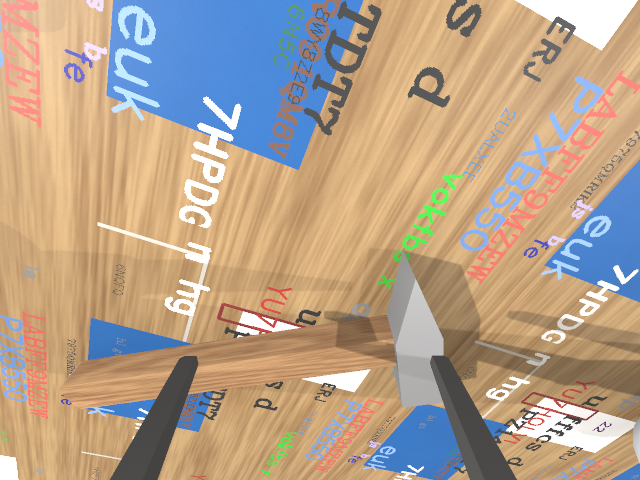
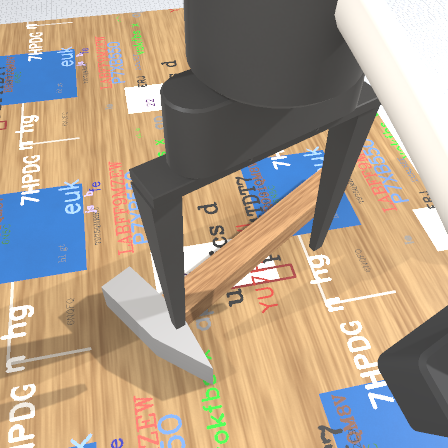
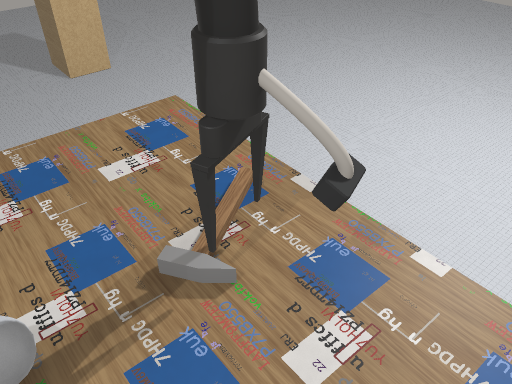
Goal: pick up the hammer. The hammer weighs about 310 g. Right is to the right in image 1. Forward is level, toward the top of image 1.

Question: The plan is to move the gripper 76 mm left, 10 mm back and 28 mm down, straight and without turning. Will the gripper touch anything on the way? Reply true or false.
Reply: false

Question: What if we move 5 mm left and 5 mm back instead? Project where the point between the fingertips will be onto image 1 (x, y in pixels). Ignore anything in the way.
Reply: (302, 367)

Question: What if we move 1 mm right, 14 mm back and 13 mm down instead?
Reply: (317, 357)

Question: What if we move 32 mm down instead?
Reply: (315, 303)

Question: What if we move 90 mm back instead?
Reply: (316, 474)
